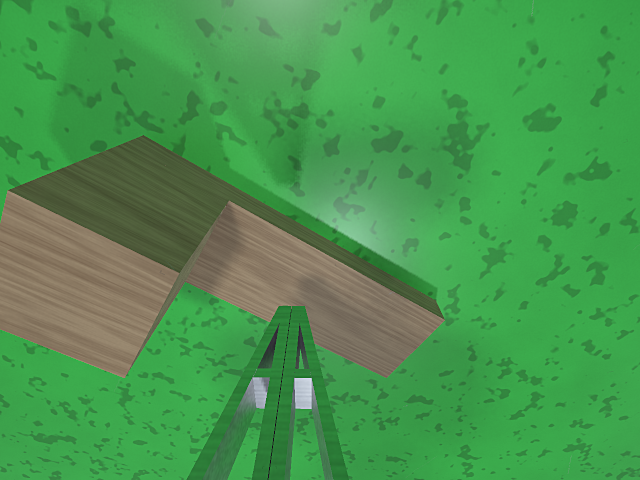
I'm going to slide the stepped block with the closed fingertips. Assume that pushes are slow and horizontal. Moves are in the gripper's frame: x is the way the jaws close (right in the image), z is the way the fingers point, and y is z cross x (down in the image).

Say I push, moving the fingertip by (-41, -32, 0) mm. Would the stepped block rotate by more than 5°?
Yes
